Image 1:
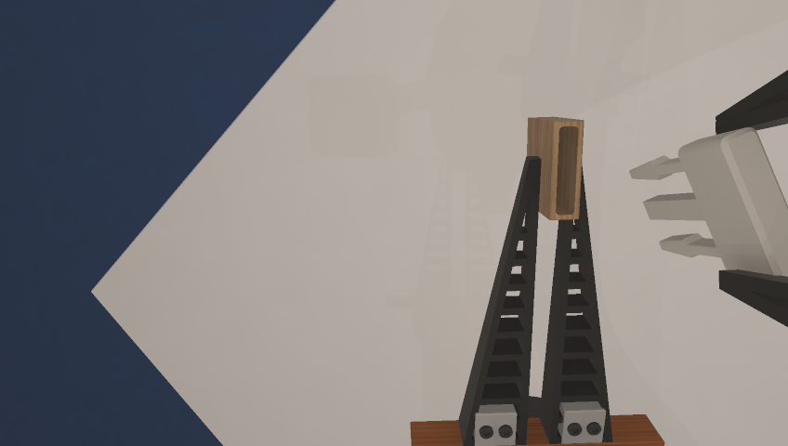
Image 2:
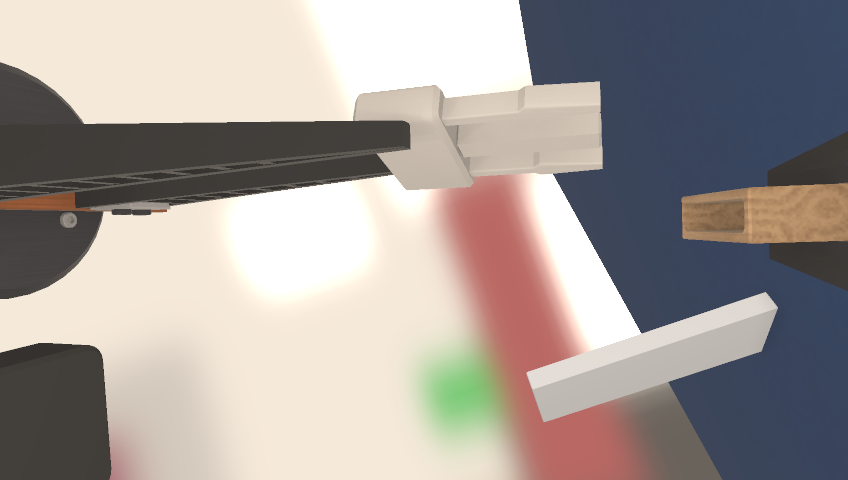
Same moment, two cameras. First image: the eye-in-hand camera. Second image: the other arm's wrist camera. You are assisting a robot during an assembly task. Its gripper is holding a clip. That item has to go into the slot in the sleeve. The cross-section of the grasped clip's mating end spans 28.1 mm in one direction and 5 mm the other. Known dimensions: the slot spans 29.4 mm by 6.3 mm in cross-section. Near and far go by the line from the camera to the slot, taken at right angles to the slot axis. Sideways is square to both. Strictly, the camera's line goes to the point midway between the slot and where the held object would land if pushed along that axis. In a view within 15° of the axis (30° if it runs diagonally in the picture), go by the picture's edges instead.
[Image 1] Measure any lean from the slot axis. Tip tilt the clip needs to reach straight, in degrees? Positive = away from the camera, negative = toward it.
-4.9°
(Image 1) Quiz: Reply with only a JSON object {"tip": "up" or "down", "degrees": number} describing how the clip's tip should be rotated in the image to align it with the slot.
{"tip": "up", "degrees": 11.5}
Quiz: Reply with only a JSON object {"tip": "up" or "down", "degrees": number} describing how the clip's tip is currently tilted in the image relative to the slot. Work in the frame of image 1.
{"tip": "down", "degrees": 11.5}
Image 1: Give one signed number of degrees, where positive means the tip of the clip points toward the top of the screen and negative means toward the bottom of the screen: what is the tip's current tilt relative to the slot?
-11.5
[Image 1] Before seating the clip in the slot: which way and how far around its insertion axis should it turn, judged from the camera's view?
clockwise 21.4°
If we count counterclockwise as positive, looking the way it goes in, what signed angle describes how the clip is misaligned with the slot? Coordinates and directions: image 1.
21.4°
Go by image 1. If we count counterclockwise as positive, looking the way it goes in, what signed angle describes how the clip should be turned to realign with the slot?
-21.4°
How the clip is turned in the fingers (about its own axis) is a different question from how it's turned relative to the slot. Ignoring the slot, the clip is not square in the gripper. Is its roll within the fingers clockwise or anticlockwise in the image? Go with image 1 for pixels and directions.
Anticlockwise
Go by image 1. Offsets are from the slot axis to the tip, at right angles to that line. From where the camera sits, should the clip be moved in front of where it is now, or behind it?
in front
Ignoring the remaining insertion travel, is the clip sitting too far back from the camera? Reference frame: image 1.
Yes.
